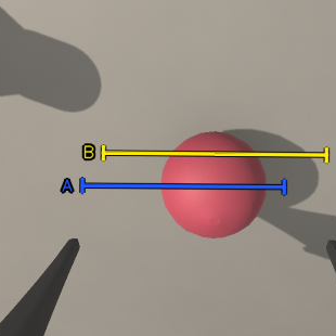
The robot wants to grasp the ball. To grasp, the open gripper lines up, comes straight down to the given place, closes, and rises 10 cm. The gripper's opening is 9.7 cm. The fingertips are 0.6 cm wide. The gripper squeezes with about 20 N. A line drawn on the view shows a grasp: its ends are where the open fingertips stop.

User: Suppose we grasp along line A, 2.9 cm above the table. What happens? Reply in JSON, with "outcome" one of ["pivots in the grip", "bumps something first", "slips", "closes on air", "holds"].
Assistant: {"outcome": "holds"}
